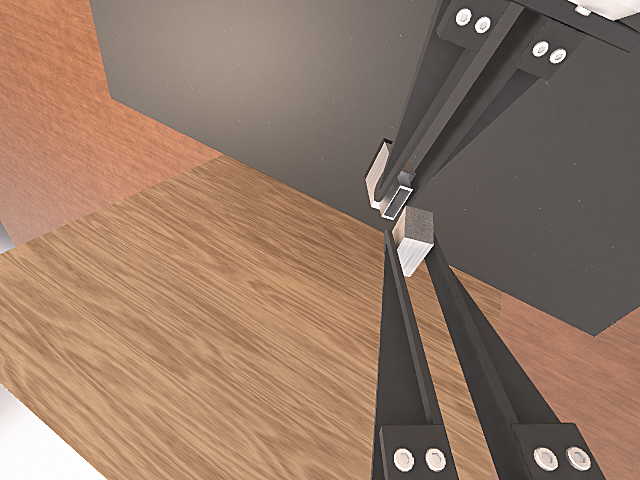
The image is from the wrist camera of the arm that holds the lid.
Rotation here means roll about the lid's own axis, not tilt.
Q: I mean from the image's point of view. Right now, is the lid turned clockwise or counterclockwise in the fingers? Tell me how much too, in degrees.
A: clockwise, 10 degrees
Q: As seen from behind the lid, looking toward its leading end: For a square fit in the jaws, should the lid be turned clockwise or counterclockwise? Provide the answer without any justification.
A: counterclockwise
